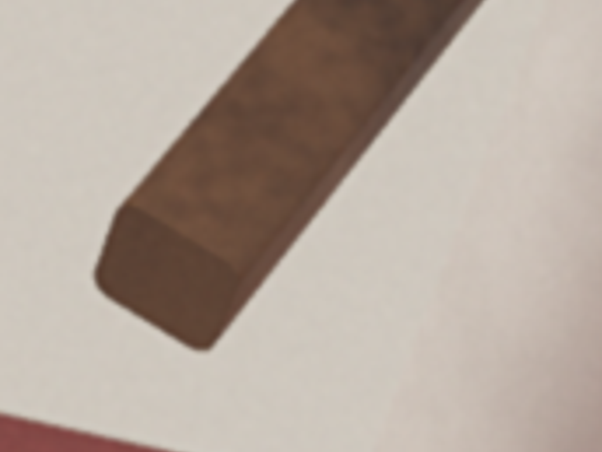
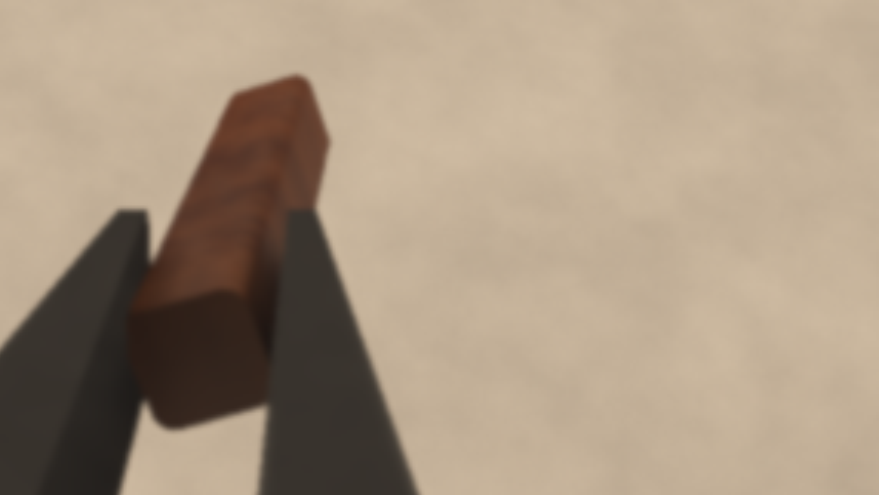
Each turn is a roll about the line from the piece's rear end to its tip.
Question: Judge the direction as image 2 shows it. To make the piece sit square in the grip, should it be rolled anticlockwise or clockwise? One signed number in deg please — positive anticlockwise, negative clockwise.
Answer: -18

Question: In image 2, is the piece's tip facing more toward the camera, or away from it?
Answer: away
